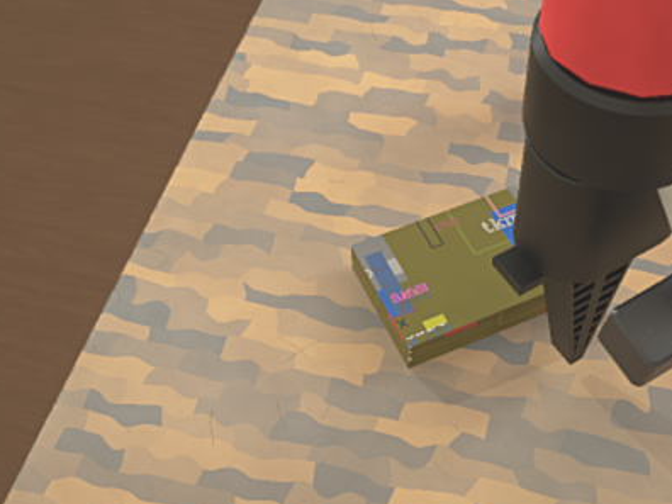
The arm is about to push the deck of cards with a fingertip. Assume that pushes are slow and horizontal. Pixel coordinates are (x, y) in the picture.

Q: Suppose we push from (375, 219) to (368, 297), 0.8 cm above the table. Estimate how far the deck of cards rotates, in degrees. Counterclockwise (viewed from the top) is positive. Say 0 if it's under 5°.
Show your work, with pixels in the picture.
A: In the picture, it goes mostly down.
The center of mass is at (464, 272).
The push's line passes left of the center of mass.
Pushing down, left of the center of mass, turns it counterclockwise.
Answer: 29
